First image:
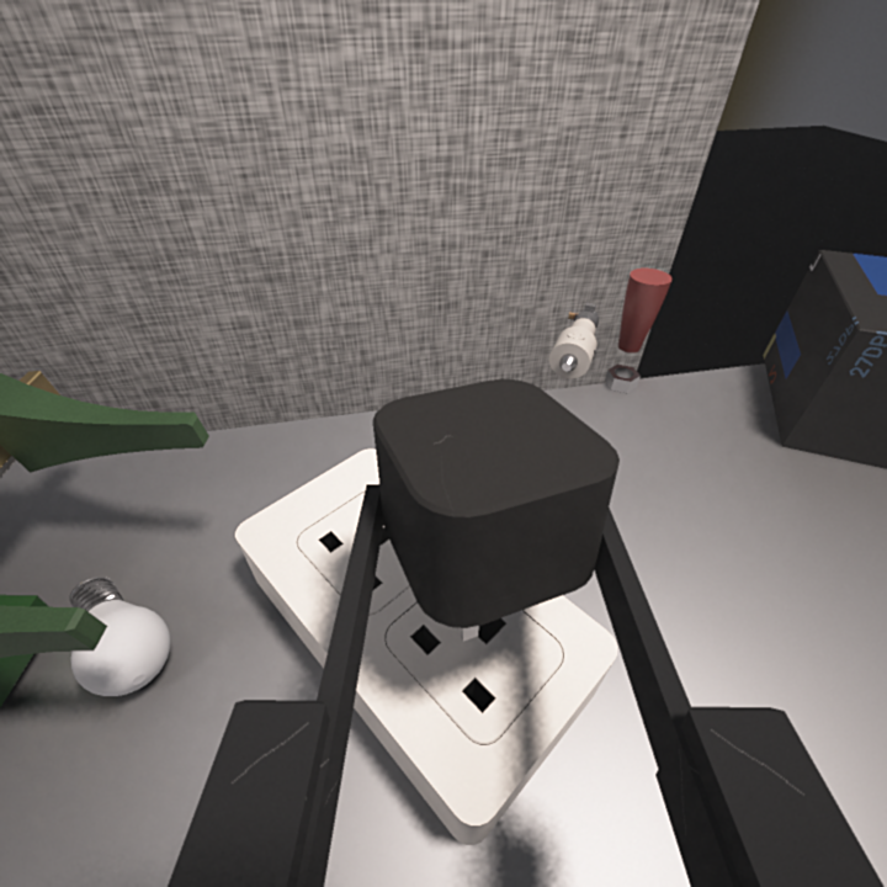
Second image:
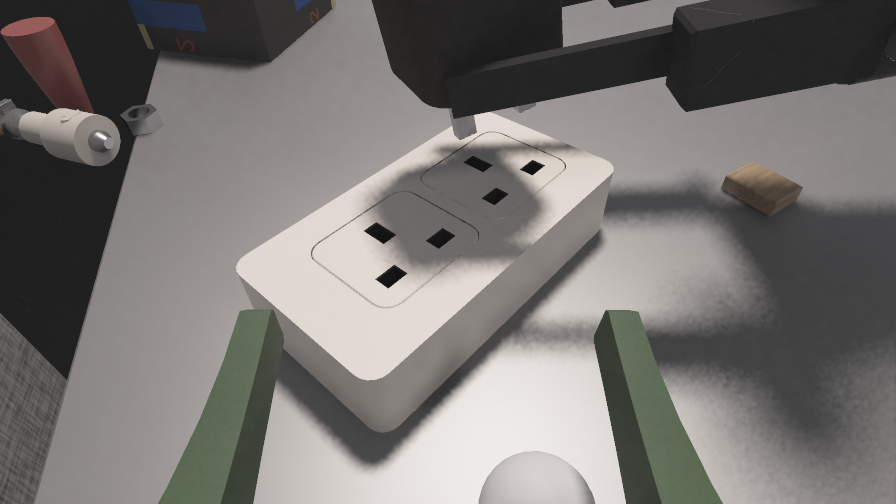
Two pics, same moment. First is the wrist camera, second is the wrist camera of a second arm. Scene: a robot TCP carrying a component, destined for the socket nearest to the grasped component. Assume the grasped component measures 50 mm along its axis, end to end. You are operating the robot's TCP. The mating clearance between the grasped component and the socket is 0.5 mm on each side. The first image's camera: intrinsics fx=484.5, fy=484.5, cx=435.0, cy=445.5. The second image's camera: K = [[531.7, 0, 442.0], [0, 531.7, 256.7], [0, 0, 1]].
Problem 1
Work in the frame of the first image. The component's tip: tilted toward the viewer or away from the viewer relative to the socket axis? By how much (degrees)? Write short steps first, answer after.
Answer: Tip at [480, 585]
30 mm back along its center line: [484, 502]
If it were straight, that would be at [487, 516]
The difference has a component of 15.4 px away from the viewer
At about 3.28 px/mm, that's 15.4 / 3.28 = 4.7 mm
Its upper end leans asin(4.7 / 30) = 9° that way, so its tip points toward the viewer
So: toward, 9°
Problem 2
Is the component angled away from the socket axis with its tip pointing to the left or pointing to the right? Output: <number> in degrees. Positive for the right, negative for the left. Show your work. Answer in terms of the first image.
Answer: Tip at [480, 585]
30 mm back along its center line: [484, 502]
If it were straight, that would be at [487, 516]
The difference has a component of 4.9 px to the left
At about 4.27 px/mm, that's 4.9 / 4.27 = 1.1 mm
Its upper end leans asin(1.1 / 30) = 2° that way, so its tip points to the right
So: 2
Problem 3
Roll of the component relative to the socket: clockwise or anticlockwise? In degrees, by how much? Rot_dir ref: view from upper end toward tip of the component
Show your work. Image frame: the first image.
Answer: Across its tip, its midline runs from [441, 598] to [517, 573]
Matched to the socket, that would run from [450, 610] to [507, 563]
So it's rolled about 22° clockwise
So: clockwise, 22°
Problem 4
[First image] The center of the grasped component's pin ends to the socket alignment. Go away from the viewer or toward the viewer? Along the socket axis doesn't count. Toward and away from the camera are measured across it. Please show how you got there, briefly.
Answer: The first image: tip at [480, 585], socket at [473, 644]
The second image: tip at [481, 109], socket at [493, 171]
Let g be the gap along the axis, d the offset away from the first image's camera, and s the offset to the right in the first image
s ≈ 0.2 mm
In the first image it looks 15.0 mm out along the axis: 0.42 g + 0.91 d = 15.0
In the second image it looks 20.4 mm out along the axis: 0.81 g + 0.59 s = 20.4
Solving: g = 25.0 mm, d = 4.9 mm
So: toward
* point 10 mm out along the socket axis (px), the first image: [474, 628]
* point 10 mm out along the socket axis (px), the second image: [494, 148]
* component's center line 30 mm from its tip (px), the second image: [467, 20]
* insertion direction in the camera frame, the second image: [0.04, 0.71, 0.71]
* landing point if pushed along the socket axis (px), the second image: [480, 170]
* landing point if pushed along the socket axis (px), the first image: [475, 629]
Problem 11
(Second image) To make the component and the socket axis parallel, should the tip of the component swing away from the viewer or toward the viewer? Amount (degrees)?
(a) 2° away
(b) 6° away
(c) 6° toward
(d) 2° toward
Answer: d
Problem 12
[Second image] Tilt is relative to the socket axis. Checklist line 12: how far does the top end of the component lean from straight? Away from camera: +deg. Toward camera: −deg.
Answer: -2°
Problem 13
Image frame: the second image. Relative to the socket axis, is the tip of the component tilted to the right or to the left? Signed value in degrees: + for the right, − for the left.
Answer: 9
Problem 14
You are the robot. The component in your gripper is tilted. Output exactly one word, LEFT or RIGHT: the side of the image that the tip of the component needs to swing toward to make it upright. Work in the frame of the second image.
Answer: LEFT
